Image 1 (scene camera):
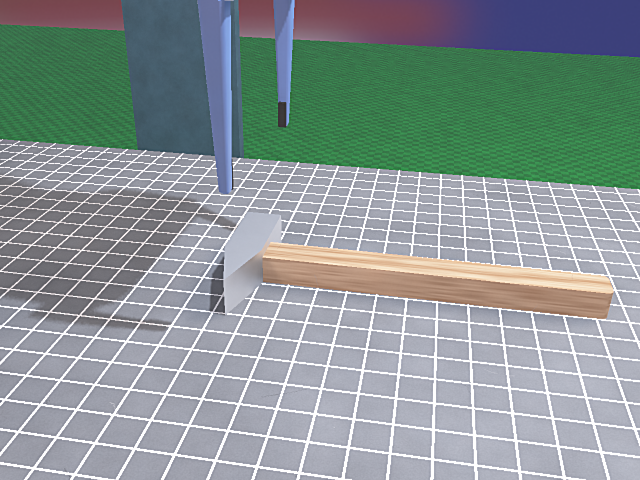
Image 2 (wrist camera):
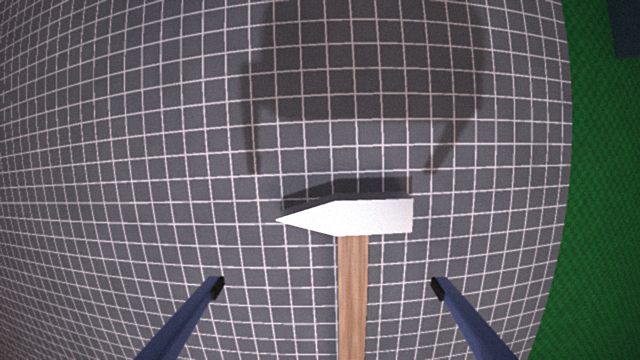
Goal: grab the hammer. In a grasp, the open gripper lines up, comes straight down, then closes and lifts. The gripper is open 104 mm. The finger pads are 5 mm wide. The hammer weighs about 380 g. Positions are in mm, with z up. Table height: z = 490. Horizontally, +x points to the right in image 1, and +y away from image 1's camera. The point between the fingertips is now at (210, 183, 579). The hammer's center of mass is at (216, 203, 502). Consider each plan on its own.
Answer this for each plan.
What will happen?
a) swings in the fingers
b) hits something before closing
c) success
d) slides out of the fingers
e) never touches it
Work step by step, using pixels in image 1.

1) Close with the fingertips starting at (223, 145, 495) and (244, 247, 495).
Open fingertips: (279, 314) and (317, 236)
Their height above the table: 5 mm
Way in: clear.
The fingers overlap it by 13 mm from their tips.
Width at the pads: 21 mm
Once gripped, the pads press on it head-on.
Weight: about 380 g
Center of mass: (272, 256), 19 mm horizontally from the middle of where it's gripped
The pads can hold that.
Answer: c

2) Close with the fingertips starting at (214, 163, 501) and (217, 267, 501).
Open fingertips: (266, 289) and (280, 216)
Their height above the table: 11 mm
Way in: clear.
The fingers overlap it by 13 mm from their tips.
Width at the pads: 52 mm
Once gripped, the pads press on it about 10° from head-on.
Weight: about 380 g
Center of mass: (272, 256), 19 mm horizontally from the middle of where it's gripped
The pads can hold that.
Answer: c
